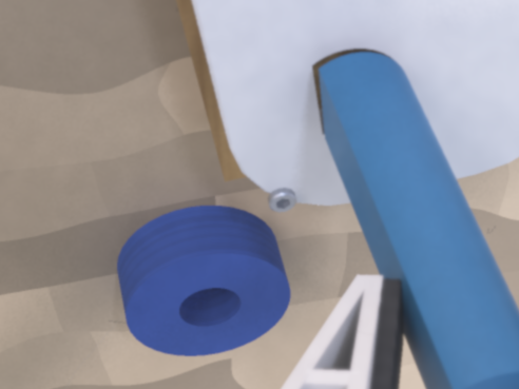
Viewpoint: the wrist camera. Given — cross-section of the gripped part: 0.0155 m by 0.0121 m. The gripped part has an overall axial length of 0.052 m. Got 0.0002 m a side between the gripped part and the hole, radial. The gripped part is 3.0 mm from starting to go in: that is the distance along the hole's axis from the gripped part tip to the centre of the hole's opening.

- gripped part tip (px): (353, 98)
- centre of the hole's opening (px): (349, 94)
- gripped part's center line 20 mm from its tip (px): (399, 204)
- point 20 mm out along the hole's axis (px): (388, 199)
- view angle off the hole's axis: 44°
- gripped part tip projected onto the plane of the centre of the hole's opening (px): (348, 83)
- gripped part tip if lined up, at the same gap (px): (355, 109)
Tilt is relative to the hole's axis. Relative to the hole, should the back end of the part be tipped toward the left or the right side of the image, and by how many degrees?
Toward the left side, 2 degrees
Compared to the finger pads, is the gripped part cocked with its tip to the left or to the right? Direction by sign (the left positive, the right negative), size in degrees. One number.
22
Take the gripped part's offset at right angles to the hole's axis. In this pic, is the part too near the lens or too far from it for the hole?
Too near
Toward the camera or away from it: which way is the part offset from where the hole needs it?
Toward
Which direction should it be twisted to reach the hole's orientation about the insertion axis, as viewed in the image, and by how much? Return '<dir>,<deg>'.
counterclockwise,3
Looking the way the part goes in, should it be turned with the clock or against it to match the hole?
Against it
